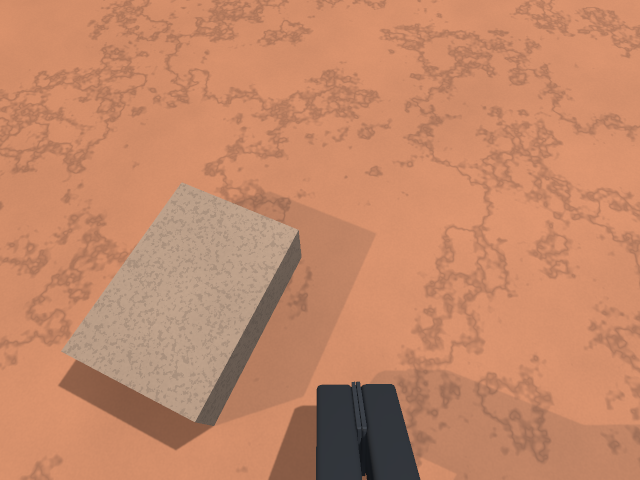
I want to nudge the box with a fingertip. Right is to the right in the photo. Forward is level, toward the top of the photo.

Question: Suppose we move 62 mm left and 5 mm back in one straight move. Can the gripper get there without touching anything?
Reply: No.
